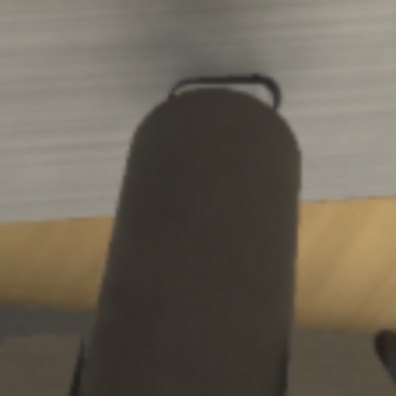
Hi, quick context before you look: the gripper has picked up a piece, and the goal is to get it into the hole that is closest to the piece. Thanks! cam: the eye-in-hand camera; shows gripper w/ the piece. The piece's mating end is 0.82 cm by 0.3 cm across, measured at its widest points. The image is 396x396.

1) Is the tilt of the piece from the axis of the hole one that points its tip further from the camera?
no

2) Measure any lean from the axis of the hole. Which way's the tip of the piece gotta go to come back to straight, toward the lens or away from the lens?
Away

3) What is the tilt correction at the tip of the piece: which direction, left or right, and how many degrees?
Left, 6°

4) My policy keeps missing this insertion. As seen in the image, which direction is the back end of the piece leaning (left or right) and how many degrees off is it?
Left, 6 degrees

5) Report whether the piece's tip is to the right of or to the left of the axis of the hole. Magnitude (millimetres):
left, 0.1 mm

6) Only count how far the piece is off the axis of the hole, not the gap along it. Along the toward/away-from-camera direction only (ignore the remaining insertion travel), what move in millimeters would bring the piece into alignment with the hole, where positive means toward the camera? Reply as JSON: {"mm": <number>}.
{"mm": -0.8}

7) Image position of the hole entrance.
(224, 99)

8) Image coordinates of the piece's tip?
(223, 99)

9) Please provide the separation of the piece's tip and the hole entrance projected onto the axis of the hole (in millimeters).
1.5 mm

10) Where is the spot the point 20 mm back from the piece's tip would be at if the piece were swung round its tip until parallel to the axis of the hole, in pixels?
(231, 224)

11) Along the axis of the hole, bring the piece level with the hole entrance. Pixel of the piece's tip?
(222, 91)

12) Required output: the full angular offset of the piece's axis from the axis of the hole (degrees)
7 degrees
